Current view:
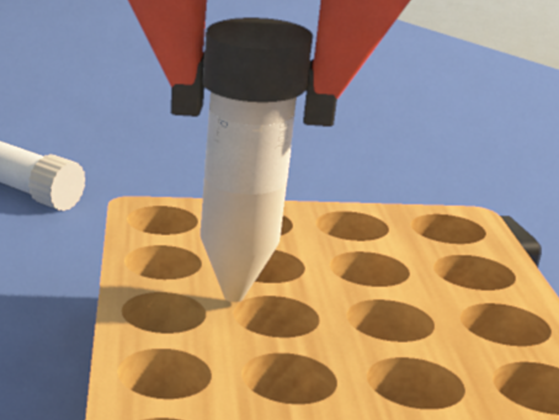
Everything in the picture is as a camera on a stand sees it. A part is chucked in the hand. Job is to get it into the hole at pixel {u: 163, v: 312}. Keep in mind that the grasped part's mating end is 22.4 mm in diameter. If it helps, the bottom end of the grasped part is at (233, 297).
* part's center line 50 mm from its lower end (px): (249, 138)
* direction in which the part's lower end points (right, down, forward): [-0.01, 0.85, 0.53]
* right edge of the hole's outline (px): (206, 315)
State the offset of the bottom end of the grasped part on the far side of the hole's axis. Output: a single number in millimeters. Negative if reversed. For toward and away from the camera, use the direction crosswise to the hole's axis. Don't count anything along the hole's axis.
7.8
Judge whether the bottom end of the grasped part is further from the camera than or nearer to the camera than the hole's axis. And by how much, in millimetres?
further, 7.8 mm
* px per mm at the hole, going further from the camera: 1.7
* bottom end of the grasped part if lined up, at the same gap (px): (164, 305)
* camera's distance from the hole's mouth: 29.5 cm
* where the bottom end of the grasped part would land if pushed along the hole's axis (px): (232, 303)
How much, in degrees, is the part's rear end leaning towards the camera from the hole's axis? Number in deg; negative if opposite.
2.7
